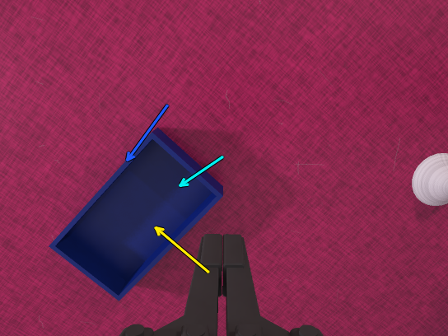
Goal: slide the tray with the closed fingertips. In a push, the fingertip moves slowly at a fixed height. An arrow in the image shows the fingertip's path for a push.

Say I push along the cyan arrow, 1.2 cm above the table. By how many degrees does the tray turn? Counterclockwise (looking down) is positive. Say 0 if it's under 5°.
0
